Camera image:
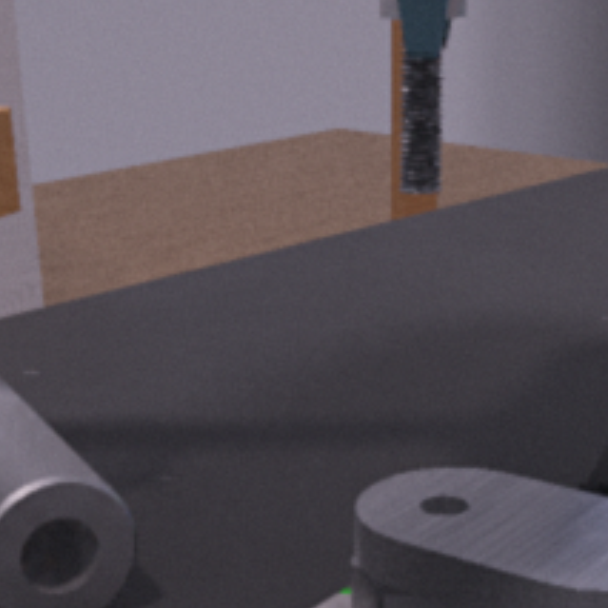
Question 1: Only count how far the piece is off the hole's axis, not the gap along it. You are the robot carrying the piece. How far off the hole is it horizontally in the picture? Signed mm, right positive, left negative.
-4 mm
